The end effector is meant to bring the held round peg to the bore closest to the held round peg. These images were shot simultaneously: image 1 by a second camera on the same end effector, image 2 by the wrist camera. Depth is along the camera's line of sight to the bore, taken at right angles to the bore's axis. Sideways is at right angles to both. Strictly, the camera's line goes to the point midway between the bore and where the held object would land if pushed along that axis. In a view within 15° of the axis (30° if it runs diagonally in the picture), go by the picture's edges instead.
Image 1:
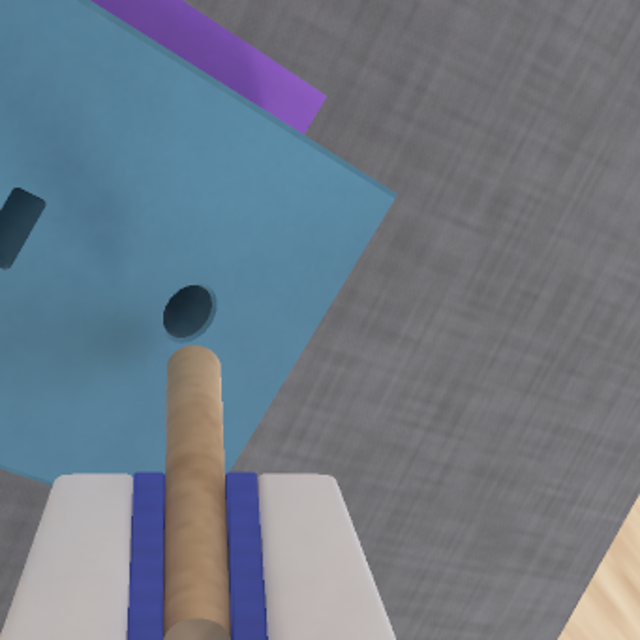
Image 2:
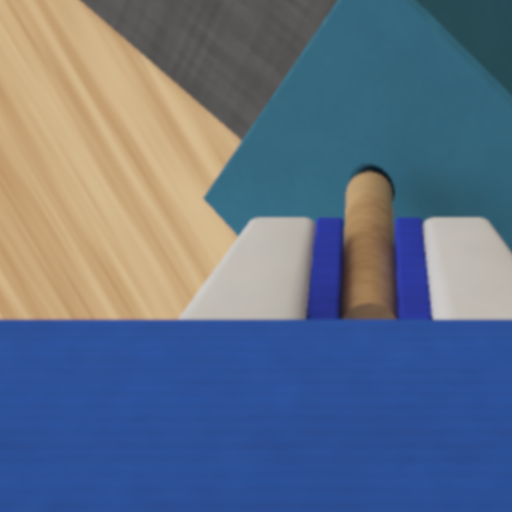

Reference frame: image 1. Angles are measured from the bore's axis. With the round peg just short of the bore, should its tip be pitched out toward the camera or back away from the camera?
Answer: Out toward the camera
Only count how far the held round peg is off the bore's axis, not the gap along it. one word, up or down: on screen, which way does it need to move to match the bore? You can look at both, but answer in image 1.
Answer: up
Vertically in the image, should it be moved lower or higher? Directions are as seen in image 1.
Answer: Higher
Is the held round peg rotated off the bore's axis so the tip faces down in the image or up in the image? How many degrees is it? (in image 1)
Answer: 24° up
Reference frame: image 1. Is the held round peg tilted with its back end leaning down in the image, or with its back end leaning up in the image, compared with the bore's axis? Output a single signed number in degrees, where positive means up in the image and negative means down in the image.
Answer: -24
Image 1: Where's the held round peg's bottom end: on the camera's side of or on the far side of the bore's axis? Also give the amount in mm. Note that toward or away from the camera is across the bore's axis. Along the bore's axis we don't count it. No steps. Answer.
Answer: 0.9 mm to the camera's side
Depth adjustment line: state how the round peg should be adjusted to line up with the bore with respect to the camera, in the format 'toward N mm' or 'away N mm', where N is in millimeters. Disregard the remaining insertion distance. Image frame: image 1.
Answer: away 0.9 mm
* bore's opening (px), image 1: (189, 313)
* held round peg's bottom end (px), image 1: (193, 368)
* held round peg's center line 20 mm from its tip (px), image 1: (195, 519)
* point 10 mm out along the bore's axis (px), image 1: (257, 364)
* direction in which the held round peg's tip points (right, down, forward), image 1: [0.00, -0.54, 0.84]
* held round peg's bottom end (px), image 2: (369, 194)
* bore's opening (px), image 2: (372, 189)
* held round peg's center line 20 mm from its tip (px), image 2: (369, 268)
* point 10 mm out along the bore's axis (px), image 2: (315, 218)
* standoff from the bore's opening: 5.4 mm
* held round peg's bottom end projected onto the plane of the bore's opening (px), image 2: (398, 178)
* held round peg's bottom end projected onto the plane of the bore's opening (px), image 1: (158, 340)
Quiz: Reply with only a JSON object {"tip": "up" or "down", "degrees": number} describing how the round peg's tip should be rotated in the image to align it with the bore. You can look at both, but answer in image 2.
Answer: {"tip": "down", "degrees": 16}
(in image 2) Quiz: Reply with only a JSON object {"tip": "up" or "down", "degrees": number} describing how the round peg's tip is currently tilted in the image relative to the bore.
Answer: {"tip": "up", "degrees": 16}
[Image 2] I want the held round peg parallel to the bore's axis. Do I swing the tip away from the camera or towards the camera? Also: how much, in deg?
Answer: 29° towards
